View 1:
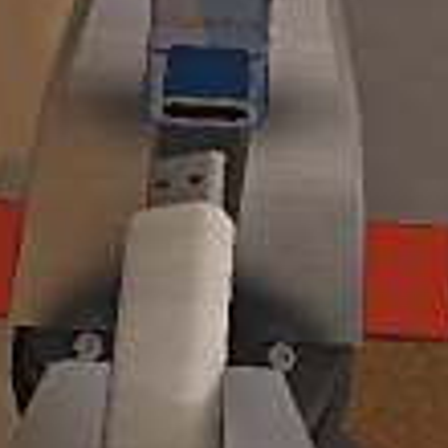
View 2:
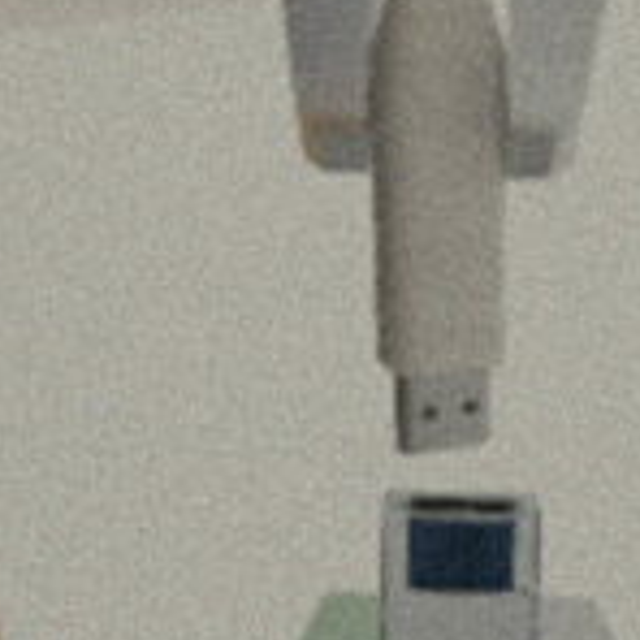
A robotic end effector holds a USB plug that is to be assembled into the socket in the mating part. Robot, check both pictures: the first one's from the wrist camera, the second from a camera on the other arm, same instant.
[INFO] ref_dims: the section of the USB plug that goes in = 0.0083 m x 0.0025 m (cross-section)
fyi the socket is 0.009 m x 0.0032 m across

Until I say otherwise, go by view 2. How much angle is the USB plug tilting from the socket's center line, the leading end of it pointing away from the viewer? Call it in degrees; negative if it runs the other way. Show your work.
If it were straight, the USB plug would be seen about 70° from end-on
It's seen about 72° from end-on
Its rear end leans 72 - 70 = 2° away from the viewer, so its leading end points toward the viewer
Answer: -2

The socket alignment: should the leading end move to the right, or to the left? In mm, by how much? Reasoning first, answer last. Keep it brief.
Leading end at (443, 446), socket at (461, 506)
Gap along the axis ≈ 5.4 mm
Pushed straight in, it lands at (442, 509)
Its miss has a component of 19.2 px to the left
Scale that way ≈ 12.22 px/mm
Offset = 19.2 / 12.22 = 1.6 mm
Answer: 1.6 mm right

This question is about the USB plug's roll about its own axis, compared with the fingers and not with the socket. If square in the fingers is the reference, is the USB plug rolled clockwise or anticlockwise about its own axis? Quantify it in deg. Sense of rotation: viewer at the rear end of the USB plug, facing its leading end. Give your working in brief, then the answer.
Across its leading end, its midline runs from (397, 453) to (488, 439)
Square in the fingers, that would run from (392, 446) to (494, 445)
So it's rolled about 27° anticlockwise
Answer: 27 degrees anticlockwise

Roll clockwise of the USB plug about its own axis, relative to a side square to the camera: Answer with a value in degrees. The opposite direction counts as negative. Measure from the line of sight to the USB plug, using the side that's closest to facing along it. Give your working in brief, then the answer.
Across its leading end, its midline runs from (397, 453) to (488, 439)
Square to the camera, that would run from (392, 446) to (493, 445)
So it's rolled about 26° anticlockwise
Answer: -26

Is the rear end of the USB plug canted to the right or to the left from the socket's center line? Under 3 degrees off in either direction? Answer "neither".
neither

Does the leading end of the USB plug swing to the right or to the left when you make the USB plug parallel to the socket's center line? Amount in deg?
2 degrees left

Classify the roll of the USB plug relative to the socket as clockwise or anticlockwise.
Anticlockwise
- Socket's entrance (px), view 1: (205, 111)
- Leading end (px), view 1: (187, 160)
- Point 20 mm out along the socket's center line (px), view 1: (196, 290)
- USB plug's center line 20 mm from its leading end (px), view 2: (439, 202)
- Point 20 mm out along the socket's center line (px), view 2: (465, 269)
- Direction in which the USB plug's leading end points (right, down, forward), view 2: [0.02, 0.98, 0.18]
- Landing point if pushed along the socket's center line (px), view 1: (189, 114)

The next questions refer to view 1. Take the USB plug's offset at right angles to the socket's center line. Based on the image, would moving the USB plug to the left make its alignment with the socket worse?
Yes
